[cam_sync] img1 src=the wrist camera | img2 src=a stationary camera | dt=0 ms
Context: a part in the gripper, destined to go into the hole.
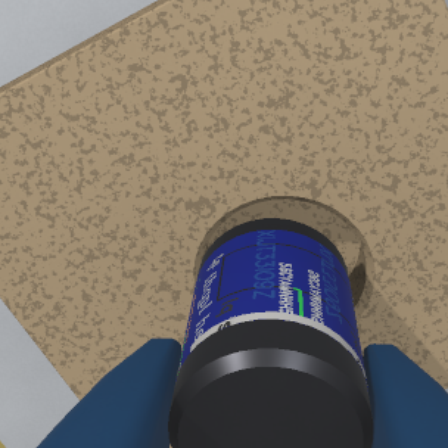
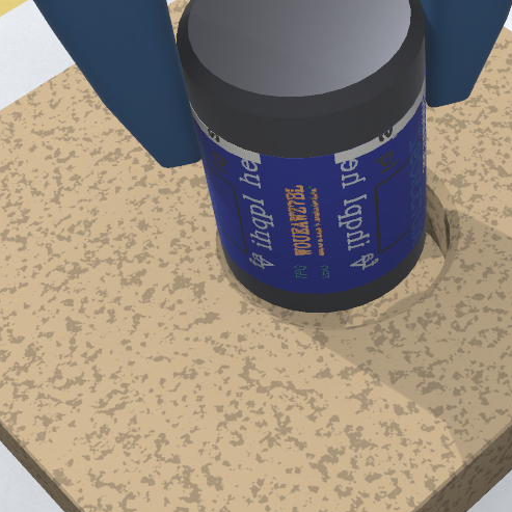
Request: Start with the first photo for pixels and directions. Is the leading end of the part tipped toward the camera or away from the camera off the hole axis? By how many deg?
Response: 0.0 degrees

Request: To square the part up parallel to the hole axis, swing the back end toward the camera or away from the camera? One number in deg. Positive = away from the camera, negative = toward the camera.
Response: 0.0

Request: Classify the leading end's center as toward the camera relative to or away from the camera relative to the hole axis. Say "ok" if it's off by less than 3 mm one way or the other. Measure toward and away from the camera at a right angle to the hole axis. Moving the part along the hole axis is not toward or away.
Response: ok

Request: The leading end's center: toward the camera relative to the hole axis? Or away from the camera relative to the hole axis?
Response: Away
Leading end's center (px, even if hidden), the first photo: (273, 280)
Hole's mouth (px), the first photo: (283, 277)
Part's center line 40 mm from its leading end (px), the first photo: (270, 400)
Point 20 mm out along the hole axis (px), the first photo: (284, 329)
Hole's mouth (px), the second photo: (337, 229)
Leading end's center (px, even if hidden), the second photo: (324, 236)
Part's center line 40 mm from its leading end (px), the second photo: (305, 67)
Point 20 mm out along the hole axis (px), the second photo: (329, 151)
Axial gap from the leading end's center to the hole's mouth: 0.2 mm
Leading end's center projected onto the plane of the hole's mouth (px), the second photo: (324, 236)
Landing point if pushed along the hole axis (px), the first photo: (273, 280)
